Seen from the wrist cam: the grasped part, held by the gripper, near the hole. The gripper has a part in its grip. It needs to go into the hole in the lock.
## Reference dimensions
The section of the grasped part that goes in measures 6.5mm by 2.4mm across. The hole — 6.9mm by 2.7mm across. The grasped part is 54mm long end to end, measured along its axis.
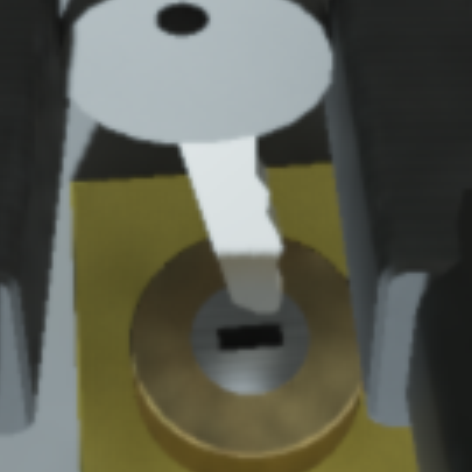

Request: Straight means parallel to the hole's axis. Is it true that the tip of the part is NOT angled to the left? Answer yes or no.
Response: yes
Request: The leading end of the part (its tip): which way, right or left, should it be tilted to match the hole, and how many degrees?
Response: Left, 9°
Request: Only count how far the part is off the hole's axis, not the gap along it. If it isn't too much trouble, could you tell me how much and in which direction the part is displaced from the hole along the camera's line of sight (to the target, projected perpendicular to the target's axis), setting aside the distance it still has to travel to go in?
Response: 2.1 mm away from the camera
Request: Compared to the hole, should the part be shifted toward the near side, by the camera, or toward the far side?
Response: Toward the near side, 2.1 mm.
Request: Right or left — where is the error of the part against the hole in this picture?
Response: Right
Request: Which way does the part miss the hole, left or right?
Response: right
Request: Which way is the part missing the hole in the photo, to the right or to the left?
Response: It's missing it to the right.
